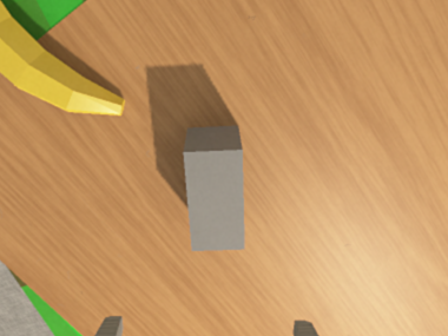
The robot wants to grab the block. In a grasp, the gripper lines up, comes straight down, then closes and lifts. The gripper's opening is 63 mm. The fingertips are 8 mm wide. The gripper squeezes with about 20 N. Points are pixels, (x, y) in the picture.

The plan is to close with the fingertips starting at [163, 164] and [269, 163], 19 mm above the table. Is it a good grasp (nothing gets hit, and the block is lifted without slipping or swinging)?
Yes
